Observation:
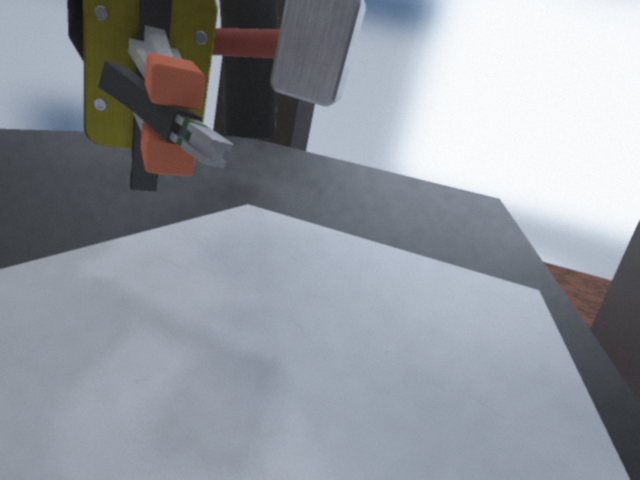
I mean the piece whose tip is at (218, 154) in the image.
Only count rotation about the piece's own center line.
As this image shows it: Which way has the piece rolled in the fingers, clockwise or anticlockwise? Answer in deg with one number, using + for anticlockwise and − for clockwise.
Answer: -12.7
